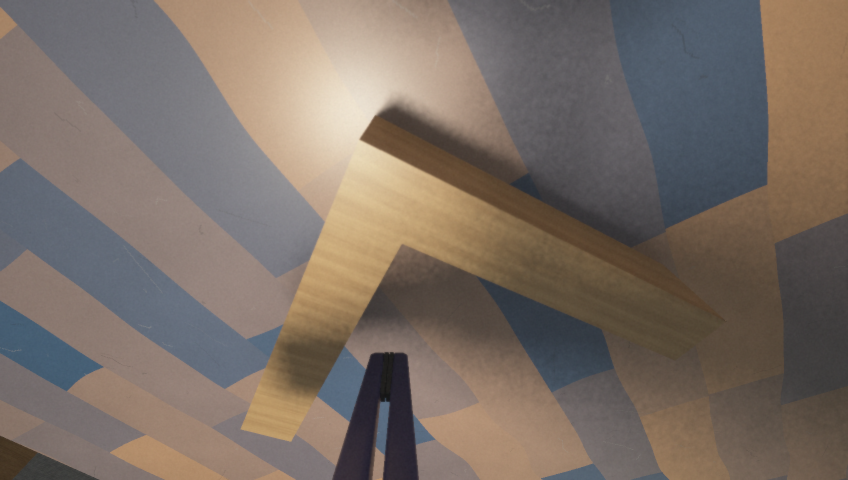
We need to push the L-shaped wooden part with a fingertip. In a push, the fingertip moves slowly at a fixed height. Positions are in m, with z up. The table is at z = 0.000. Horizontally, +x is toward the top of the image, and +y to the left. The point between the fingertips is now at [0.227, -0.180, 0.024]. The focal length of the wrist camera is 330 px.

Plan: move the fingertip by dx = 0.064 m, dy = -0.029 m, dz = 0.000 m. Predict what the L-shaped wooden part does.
It slides along with almost no turn.

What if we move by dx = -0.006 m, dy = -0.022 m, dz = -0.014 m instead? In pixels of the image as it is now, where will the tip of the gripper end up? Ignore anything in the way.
[445, 338]

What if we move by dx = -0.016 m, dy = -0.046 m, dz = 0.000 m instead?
[509, 383]

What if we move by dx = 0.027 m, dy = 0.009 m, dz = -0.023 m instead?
[365, 258]

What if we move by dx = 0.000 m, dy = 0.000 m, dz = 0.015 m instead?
[385, 395]
